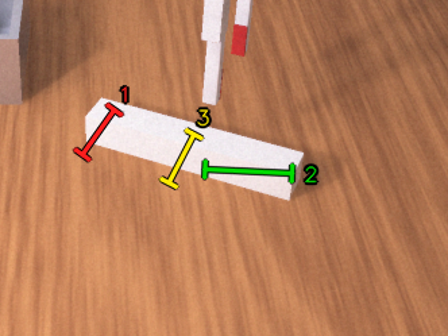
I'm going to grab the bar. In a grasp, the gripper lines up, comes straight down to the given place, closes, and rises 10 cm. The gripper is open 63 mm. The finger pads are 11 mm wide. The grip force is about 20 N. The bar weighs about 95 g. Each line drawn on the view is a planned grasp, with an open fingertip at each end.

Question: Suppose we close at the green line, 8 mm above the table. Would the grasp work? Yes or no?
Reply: No
